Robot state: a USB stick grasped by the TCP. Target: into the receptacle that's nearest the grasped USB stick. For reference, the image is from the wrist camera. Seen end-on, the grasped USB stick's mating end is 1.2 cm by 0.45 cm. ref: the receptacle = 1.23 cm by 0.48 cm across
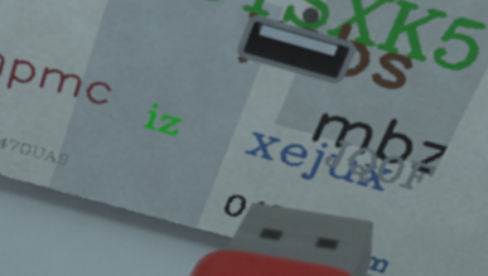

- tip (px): [311, 231]
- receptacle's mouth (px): [296, 49]
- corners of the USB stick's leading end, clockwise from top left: [251, 201], [373, 220], [371, 261], [250, 241]
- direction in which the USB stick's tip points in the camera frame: [0.33, -0.29, 0.90]
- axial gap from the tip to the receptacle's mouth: 34 mm
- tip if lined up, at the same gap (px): [311, 230]
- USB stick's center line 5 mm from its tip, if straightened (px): [313, 265]
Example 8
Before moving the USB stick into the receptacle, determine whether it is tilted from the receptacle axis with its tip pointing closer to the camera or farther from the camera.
farther
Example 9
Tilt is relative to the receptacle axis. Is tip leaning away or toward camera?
away
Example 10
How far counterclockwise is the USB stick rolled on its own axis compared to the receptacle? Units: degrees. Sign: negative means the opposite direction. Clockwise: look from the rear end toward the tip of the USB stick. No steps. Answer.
19
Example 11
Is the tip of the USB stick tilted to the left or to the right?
The tip is tilted to the right.
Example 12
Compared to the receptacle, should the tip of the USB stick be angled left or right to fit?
Left.
